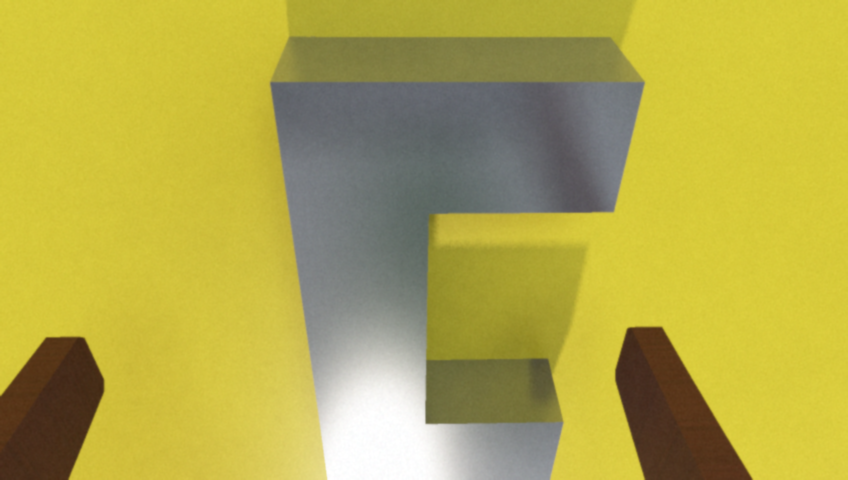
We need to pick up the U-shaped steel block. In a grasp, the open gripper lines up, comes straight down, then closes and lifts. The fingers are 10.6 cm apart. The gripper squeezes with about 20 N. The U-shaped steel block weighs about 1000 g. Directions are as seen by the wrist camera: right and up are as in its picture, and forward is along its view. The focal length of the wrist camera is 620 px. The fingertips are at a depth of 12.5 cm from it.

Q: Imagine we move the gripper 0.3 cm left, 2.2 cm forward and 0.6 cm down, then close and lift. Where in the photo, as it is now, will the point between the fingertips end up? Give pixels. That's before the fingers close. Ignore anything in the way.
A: [358, 363]

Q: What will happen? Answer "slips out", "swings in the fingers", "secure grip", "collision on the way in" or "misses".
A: misses
